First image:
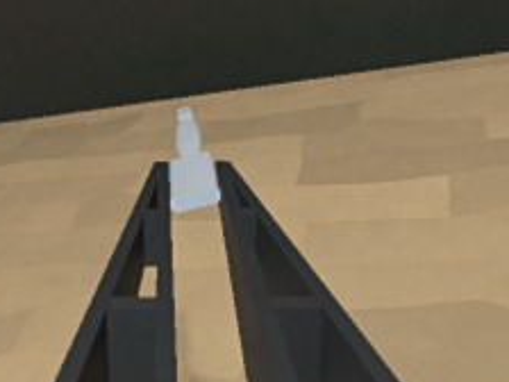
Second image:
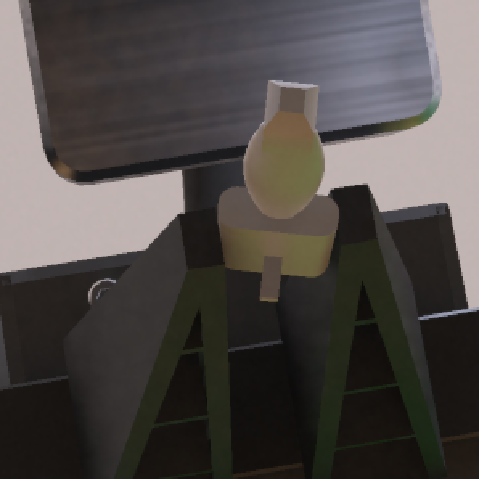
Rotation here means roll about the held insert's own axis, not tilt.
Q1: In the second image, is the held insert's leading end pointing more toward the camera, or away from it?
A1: toward
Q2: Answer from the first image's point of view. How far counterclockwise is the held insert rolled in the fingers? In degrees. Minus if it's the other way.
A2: 15
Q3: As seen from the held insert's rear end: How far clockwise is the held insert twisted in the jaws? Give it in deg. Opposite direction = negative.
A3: -15
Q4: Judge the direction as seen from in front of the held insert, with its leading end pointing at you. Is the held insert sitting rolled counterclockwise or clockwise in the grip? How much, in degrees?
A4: clockwise, 15°
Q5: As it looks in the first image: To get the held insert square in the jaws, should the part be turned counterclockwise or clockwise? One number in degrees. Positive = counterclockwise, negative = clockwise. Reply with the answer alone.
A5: -15
